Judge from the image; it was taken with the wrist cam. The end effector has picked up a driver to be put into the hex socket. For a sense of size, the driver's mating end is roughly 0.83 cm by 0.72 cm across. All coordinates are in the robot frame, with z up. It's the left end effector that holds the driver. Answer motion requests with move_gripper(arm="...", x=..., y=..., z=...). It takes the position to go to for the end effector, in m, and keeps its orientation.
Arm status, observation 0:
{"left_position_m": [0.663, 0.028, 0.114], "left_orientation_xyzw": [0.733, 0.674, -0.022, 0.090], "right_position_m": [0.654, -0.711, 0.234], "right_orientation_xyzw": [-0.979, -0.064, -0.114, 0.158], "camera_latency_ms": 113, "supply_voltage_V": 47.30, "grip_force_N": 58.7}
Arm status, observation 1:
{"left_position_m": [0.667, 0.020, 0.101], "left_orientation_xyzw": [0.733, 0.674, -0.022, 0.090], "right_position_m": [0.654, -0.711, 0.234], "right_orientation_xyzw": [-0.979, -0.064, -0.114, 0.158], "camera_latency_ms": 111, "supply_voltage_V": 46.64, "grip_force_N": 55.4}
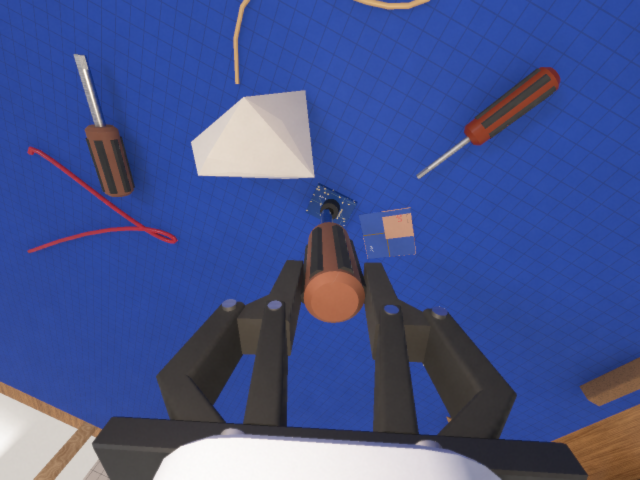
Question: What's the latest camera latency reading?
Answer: 111 ms
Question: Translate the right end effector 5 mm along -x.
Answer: move_gripper(arm="right", x=0.649, y=-0.711, z=0.234)
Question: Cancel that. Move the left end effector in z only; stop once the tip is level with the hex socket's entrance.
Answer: move_gripper(arm="left", x=0.667, y=0.020, z=0.080)
